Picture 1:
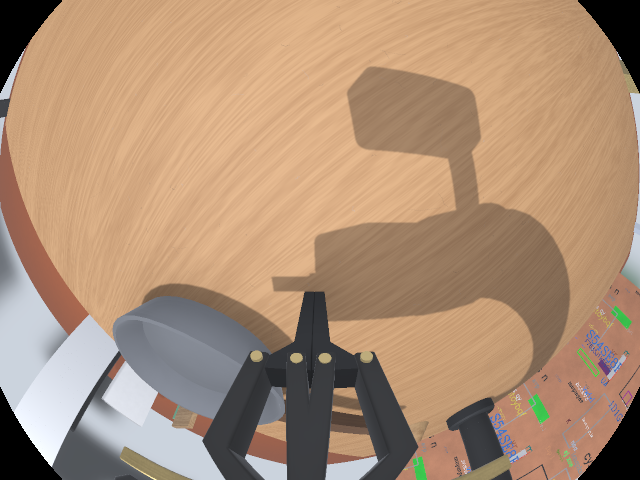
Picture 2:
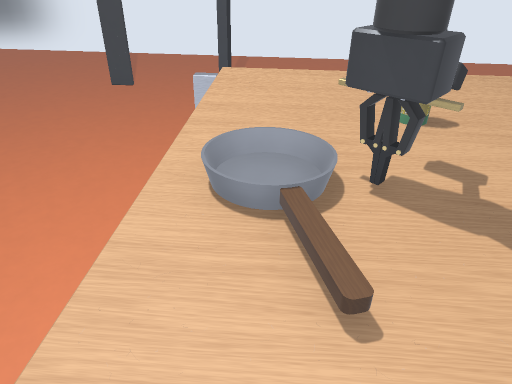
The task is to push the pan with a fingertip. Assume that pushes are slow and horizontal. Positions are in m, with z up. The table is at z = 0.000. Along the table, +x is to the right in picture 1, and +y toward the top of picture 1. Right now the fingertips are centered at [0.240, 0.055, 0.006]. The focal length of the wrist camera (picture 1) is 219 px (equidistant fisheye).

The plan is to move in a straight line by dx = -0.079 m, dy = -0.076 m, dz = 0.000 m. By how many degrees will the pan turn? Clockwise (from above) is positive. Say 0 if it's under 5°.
0

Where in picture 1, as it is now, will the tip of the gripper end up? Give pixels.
[220, 365]

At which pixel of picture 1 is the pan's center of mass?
[213, 372]

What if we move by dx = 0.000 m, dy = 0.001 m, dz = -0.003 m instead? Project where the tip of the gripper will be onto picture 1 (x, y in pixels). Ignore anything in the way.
[315, 296]

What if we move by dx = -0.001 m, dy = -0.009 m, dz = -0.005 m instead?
[313, 309]

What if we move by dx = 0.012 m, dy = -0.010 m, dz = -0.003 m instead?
[335, 312]

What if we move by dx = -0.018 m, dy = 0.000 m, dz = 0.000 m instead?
[283, 301]
